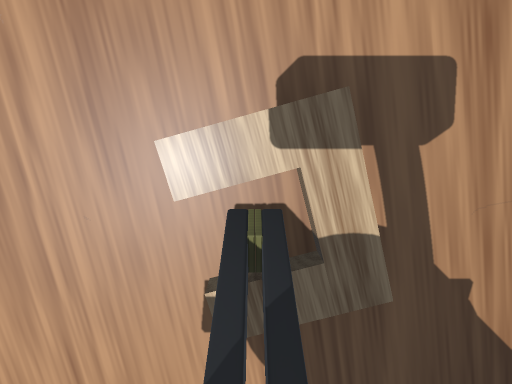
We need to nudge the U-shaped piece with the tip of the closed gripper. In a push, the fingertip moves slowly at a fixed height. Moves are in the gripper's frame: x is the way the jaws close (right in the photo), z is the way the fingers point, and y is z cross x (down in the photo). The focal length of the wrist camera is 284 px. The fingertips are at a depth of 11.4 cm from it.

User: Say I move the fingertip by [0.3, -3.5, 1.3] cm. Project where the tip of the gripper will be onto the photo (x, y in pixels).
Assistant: [263, 130]

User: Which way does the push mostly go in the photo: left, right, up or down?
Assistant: up

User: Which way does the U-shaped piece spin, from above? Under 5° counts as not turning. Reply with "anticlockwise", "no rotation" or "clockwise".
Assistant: clockwise

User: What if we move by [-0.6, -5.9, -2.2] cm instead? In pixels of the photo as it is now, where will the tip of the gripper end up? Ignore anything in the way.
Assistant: [227, 80]

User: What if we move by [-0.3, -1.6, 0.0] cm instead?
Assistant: [245, 192]
